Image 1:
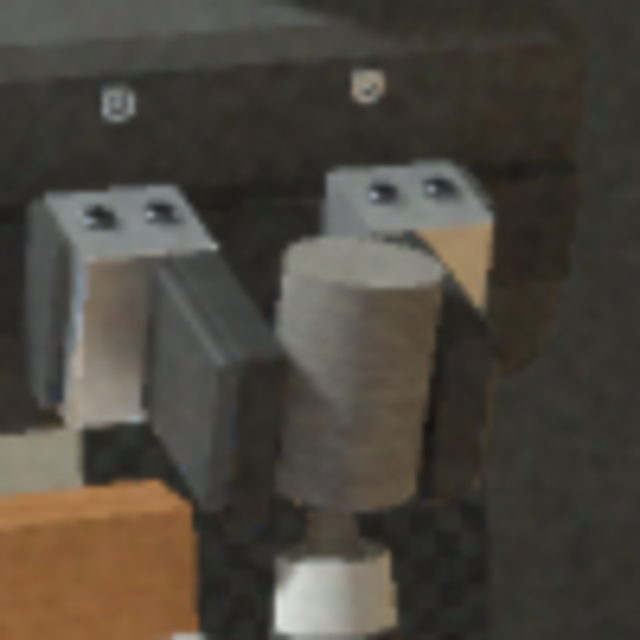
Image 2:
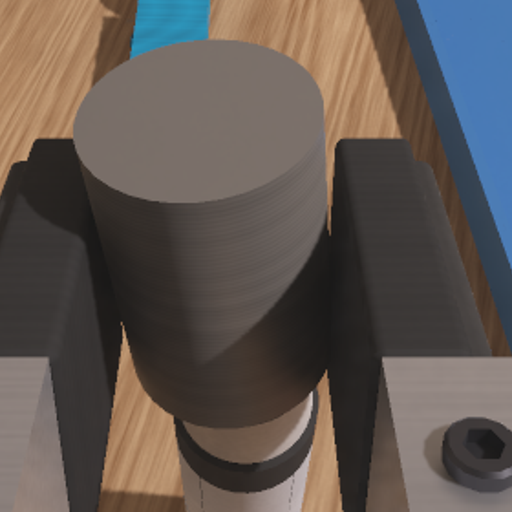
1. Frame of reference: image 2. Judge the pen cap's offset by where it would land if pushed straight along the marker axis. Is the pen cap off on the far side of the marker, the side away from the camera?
No

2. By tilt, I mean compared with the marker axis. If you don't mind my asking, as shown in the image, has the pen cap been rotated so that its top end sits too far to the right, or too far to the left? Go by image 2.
Its top end sits 5.2° too far to the left.

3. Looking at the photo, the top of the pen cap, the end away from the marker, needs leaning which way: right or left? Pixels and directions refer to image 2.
right

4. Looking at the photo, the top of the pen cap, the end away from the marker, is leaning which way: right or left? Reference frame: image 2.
left

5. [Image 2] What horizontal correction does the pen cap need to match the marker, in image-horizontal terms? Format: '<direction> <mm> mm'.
right 1.4 mm

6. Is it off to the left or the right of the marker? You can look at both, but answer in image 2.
left

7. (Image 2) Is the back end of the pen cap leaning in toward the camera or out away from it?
away
